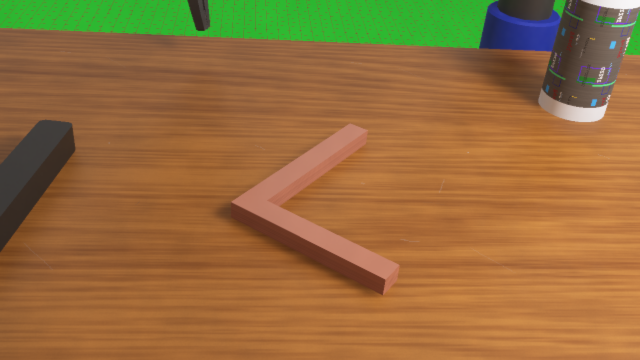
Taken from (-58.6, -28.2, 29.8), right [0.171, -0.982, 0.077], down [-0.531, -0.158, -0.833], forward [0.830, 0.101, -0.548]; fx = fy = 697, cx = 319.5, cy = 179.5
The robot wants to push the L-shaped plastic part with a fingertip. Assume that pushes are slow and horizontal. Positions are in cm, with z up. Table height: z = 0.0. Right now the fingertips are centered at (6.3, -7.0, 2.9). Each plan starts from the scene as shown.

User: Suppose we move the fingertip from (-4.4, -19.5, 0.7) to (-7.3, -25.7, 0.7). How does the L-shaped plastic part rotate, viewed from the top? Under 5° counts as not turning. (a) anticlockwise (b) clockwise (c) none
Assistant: b

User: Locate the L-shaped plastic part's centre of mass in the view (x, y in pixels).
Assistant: (311, 198)

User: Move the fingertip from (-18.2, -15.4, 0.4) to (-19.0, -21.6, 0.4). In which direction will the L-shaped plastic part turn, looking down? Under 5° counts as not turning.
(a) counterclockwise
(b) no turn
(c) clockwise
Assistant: a

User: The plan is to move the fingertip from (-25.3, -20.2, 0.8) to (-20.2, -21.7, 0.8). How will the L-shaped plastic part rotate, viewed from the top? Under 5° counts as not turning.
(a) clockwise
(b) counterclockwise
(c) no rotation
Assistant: c

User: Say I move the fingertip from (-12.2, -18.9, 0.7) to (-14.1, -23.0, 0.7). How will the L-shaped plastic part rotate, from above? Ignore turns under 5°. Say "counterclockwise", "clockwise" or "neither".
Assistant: clockwise
